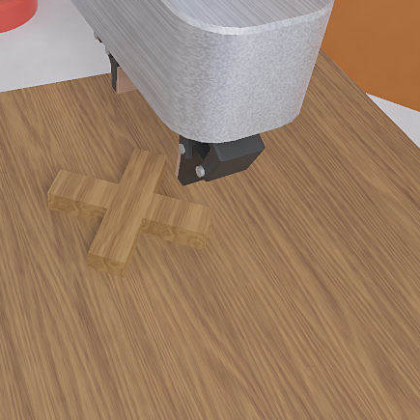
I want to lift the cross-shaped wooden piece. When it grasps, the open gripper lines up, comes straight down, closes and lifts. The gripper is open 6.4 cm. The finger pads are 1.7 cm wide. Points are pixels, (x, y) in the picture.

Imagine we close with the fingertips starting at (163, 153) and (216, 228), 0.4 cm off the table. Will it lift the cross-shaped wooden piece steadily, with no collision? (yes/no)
no
